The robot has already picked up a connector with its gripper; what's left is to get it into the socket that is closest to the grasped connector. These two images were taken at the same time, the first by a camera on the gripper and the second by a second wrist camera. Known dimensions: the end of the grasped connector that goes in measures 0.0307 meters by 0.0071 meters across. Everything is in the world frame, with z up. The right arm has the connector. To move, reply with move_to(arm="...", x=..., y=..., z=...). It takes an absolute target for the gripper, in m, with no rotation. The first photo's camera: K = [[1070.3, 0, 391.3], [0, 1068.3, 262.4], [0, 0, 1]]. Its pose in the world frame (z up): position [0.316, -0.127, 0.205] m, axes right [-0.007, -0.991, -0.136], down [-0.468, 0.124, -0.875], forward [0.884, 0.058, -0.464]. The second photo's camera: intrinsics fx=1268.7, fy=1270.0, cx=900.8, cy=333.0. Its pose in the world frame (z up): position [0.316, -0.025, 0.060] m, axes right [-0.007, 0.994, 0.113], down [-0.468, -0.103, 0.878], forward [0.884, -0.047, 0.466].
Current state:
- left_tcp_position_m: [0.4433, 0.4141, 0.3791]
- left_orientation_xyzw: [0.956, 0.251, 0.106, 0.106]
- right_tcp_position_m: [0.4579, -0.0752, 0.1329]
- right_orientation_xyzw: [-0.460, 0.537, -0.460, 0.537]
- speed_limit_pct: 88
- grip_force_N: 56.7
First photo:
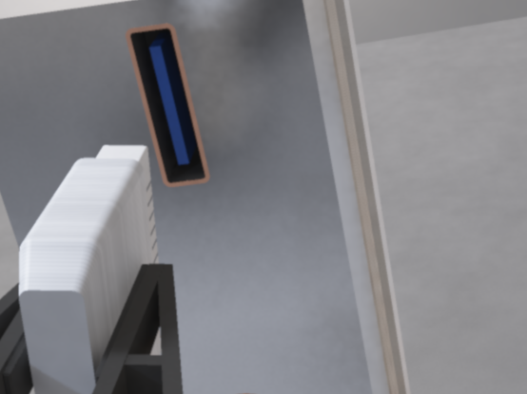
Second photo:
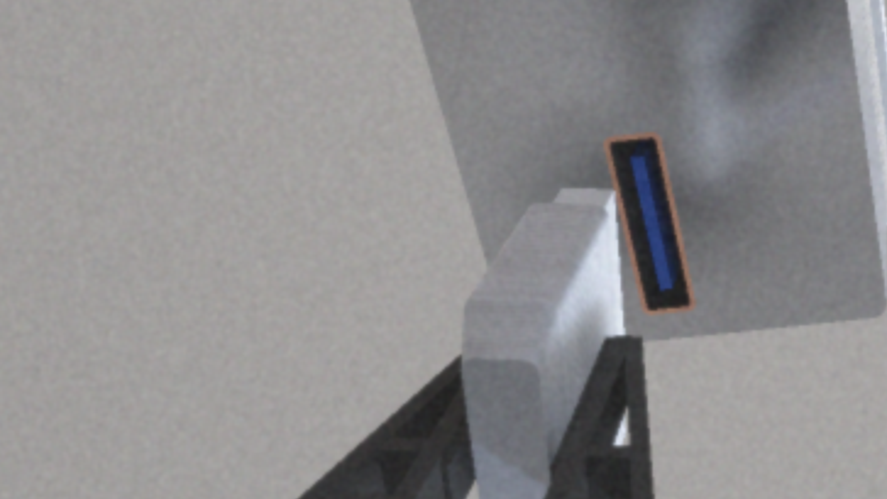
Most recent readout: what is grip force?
56.7 N
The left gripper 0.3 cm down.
move_to(arm="left", x=0.4433, y=0.4141, z=0.3761)
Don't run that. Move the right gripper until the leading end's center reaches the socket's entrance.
move_to(arm="right", x=0.4978, y=-0.0756, z=0.1402)
